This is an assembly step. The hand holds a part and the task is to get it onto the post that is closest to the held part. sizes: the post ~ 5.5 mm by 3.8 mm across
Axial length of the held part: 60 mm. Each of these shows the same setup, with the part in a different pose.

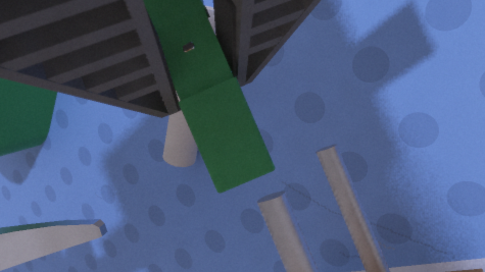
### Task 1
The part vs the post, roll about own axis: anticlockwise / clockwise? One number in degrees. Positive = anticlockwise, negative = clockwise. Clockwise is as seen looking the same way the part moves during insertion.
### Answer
31

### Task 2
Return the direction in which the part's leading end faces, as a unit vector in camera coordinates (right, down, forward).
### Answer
[0.40, 0.92, 0.03]

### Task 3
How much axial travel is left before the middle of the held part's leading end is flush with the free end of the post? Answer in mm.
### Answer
5.1 mm

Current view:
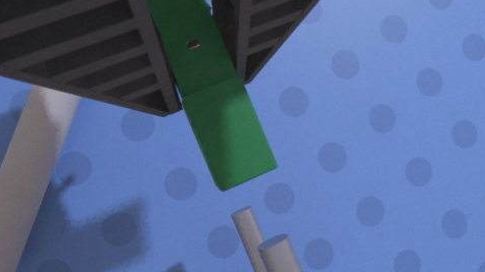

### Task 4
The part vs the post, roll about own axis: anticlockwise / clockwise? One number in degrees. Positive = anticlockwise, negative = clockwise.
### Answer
0

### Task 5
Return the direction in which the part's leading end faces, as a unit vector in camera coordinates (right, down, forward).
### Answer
[0.38, 0.92, 0.02]

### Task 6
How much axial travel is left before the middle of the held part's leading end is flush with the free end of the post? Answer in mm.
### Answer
11.1 mm

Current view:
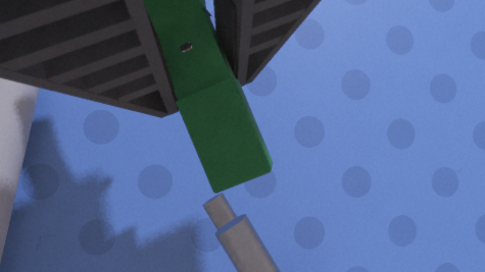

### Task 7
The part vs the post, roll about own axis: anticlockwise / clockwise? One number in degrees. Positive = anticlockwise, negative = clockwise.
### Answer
-18

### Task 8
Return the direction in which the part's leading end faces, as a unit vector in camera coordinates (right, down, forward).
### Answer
[0.38, 0.92, 0.02]

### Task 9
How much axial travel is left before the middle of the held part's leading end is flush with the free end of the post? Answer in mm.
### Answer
4.1 mm

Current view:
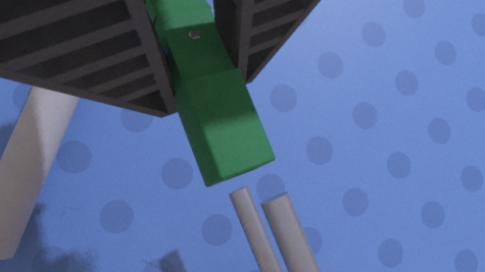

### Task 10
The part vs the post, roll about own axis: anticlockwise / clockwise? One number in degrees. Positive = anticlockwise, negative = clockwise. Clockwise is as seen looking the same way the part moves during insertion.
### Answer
12

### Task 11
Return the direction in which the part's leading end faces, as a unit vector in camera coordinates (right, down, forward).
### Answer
[0.36, 0.92, -0.15]

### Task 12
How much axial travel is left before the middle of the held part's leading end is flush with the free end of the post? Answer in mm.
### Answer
7.0 mm

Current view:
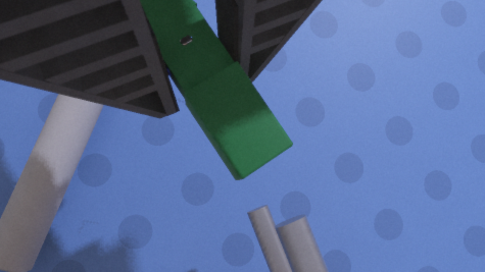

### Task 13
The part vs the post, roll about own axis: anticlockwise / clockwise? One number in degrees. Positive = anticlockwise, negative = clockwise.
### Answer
0

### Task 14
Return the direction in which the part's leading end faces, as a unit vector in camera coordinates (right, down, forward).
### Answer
[0.55, 0.83, -0.07]

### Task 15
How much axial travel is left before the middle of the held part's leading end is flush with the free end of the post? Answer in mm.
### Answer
10.2 mm
